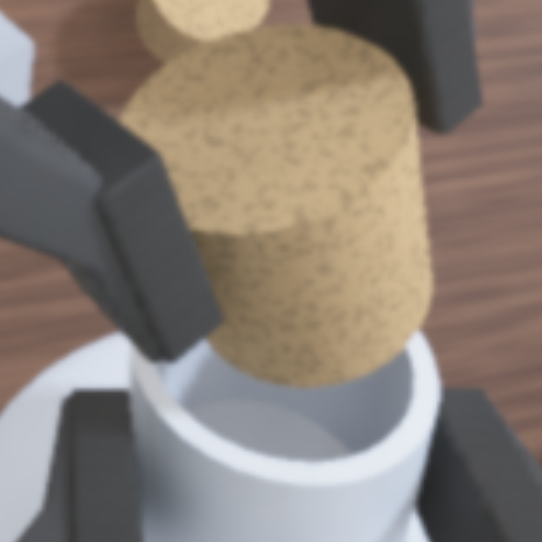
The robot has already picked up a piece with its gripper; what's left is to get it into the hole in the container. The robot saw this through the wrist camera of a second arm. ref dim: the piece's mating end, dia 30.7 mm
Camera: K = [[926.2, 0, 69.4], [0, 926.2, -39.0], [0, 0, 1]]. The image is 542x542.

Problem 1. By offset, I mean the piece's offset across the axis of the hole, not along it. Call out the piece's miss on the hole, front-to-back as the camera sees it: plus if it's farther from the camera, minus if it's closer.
+4.1 mm

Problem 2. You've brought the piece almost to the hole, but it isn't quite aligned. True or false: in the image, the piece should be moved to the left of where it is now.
True

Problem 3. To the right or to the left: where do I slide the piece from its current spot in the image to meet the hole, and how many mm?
To the left, 2.0 mm

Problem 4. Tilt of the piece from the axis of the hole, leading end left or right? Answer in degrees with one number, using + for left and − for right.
-16

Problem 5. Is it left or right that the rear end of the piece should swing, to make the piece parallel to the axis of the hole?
Right

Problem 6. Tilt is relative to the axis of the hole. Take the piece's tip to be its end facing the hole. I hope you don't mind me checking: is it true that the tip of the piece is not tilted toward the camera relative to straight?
Yes

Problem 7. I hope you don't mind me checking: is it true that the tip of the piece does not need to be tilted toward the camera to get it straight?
No
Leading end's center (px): (306, 279)
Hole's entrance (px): (279, 347)
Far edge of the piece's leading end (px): (311, 191)
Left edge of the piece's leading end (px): (193, 275)
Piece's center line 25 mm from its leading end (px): (260, 129)
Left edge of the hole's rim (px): (153, 316)
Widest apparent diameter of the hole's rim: 272 px
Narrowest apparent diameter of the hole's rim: 193 px
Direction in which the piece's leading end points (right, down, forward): [0.32, 0.82, 0.47]
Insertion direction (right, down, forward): [-0.01, 0.92, 0.40]
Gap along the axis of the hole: 7.7 mm
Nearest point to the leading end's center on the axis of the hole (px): (285, 299)
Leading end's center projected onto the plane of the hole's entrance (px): (299, 327)
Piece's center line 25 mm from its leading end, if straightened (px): (331, 105)
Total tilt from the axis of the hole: 20°
